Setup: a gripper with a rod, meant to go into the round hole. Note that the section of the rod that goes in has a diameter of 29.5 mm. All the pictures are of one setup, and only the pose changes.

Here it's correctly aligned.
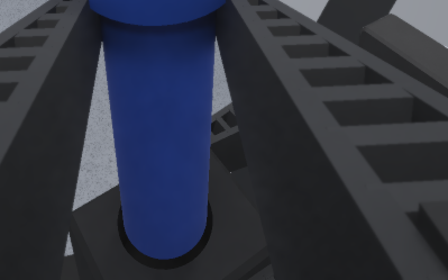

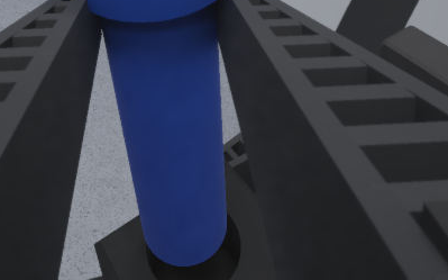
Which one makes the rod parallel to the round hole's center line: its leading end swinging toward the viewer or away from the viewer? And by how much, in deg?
0°
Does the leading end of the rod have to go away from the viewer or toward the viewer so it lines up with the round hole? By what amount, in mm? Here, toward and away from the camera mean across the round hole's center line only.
toward, 2.0 mm
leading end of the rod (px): (184, 221)
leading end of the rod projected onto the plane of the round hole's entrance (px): (186, 238)
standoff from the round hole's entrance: 11.0 mm

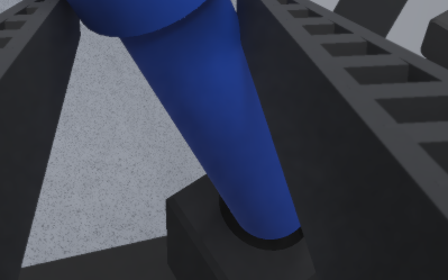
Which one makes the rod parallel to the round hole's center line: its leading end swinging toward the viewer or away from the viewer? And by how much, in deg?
toward, 9°
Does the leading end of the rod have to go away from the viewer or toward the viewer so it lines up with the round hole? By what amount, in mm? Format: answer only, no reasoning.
away, 1.7 mm
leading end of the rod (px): (270, 194)
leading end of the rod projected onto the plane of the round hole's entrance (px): (268, 206)
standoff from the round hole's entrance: 7.7 mm

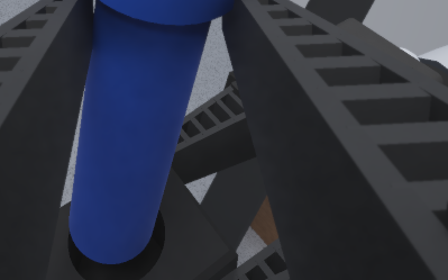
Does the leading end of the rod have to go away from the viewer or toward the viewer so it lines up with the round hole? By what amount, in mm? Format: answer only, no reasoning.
toward, 2.5 mm
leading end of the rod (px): (112, 219)
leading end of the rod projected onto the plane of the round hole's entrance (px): (113, 227)
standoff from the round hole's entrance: 5.6 mm

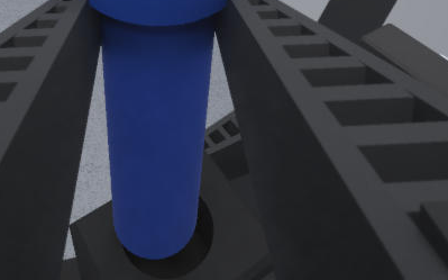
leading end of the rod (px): (155, 214)
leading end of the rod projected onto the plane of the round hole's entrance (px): (155, 227)
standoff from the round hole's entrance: 8.7 mm

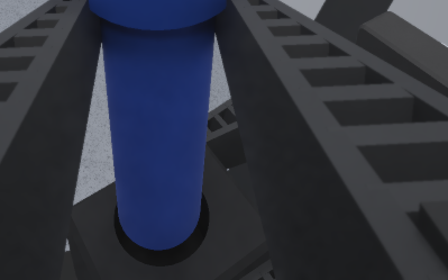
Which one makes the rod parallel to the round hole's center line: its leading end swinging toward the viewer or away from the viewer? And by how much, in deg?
toward, 2°
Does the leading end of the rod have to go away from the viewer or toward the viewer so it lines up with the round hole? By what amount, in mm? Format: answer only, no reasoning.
toward, 2.7 mm
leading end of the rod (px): (159, 206)
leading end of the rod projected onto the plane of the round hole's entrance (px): (159, 207)
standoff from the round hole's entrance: 0.6 mm
